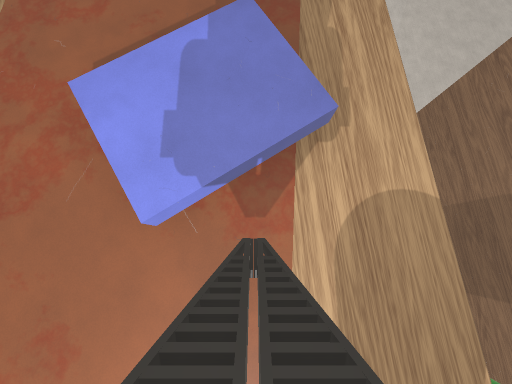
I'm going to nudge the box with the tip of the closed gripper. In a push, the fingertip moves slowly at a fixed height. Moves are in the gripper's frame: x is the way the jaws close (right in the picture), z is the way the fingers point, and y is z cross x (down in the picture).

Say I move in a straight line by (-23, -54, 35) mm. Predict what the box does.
It slides along with almost no turn.

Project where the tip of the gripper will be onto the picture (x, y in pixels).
(219, 140)

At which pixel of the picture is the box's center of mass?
(205, 103)
